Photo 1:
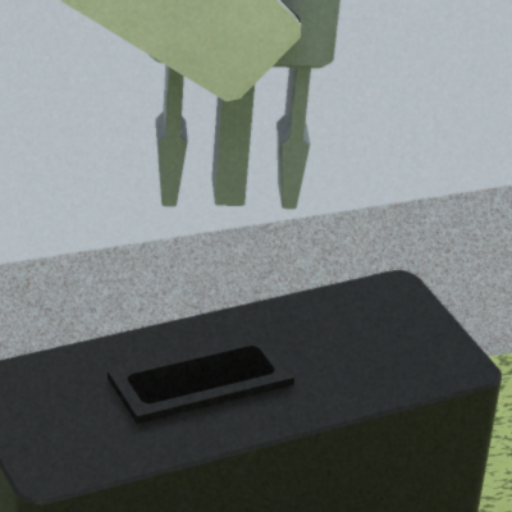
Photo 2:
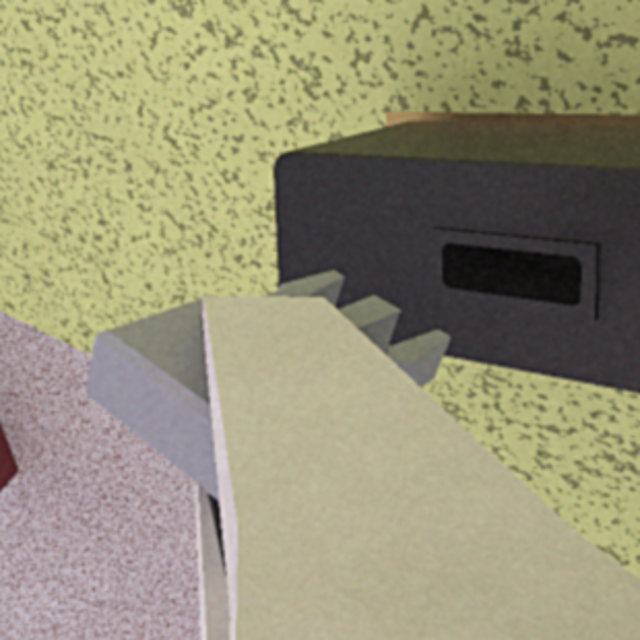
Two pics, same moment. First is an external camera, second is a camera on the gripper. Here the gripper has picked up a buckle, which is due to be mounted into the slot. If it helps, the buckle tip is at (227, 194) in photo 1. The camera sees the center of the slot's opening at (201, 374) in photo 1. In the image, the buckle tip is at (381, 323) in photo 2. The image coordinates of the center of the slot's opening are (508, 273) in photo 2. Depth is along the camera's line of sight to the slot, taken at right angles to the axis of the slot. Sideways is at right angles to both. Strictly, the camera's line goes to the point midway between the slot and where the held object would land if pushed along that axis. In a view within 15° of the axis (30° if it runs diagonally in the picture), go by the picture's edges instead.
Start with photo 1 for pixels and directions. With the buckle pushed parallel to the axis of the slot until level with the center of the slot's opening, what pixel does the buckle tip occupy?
(218, 370)
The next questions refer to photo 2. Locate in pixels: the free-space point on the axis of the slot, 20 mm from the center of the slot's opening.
(445, 304)
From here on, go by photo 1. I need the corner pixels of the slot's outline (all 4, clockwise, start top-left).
(124, 375), (256, 344), (277, 372), (144, 405)
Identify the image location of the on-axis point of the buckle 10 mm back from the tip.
(232, 135)
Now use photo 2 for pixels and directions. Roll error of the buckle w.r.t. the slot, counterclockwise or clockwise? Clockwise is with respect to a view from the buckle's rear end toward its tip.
clockwise
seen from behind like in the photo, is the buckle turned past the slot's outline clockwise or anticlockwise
clockwise
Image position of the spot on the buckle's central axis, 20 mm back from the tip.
(295, 360)
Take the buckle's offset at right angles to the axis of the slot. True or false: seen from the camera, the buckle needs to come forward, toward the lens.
True
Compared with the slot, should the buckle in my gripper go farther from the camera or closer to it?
It should go closer to the camera.
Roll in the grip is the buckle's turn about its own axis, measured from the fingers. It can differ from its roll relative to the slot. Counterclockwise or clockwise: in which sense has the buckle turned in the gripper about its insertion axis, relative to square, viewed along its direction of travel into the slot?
Clockwise
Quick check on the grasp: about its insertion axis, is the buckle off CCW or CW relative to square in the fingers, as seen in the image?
CW
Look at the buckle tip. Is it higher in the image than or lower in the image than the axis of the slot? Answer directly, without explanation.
higher
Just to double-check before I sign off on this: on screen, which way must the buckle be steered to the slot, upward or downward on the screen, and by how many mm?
Downward, 1.5 mm
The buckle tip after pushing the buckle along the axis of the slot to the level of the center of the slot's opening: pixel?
(491, 270)
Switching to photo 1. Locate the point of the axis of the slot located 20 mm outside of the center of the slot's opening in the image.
(206, 269)
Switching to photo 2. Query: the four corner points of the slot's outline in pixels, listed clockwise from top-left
(441, 241), (582, 256), (581, 307), (442, 287)
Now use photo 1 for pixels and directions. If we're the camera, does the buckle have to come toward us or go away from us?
toward us
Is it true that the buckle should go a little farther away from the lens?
No
